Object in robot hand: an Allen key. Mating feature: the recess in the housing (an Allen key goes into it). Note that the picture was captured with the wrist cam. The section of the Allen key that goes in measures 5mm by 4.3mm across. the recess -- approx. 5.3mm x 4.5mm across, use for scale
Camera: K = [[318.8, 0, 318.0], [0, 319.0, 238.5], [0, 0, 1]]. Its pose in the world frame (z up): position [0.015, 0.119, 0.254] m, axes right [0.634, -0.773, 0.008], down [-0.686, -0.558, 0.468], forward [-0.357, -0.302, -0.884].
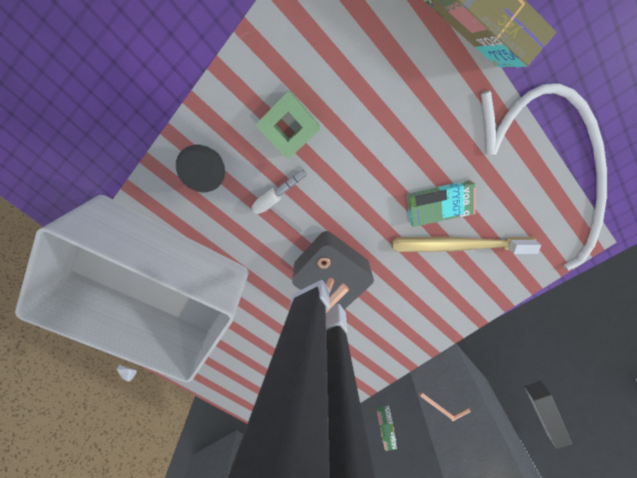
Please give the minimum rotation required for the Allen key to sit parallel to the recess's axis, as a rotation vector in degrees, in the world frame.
[19, -8, 0]
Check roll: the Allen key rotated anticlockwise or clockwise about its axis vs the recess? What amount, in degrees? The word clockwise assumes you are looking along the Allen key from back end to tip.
Unclear from this view: probably between 34° clockwise and 12° anticlockwise. I'd look again from closer, or from another side.
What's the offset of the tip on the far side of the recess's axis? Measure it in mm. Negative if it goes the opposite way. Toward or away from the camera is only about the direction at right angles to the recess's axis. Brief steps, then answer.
Tip at [330, 280], recess at [324, 263]
Gap along the axis ≈ 29.8 mm
Pushed straight in, it lands at [329, 259]
Its miss has a component of 3.6 px nearer to the camera
Scale that way ≈ 1.02 px/mm
Offset = 3.6 / 1.02 = 3.5 mm
So: -3.5
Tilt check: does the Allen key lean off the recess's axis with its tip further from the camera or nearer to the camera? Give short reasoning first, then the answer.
Tip at [330, 280]
10 mm back along its center line: [329, 284]
If it were straight, that would be at [331, 288]
The difference has a component of 3.7 px nearer to the camera
At about 1.14 px/mm, that's 3.7 / 1.14 = 3.2 mm
Its back end leans asin(3.2 / 10) = 19° that way, so its tip points further from the camera
So: further
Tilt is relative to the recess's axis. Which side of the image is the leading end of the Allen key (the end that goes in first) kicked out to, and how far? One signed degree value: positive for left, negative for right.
-8°
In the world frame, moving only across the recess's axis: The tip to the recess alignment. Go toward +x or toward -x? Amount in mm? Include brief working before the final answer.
Move to the right ≈ -4.6 mm, along [0.68, -0.73, 0.00]
Move further from the camera ≈ 3.5 mm, along [-0.73, -0.68, 0.00]
x: -4.6 × 0.68 + 3.5 × -0.73 = -5.7 mm
So: -x, 5.7 mm
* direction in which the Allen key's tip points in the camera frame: [0.16, -0.16, 0.97]
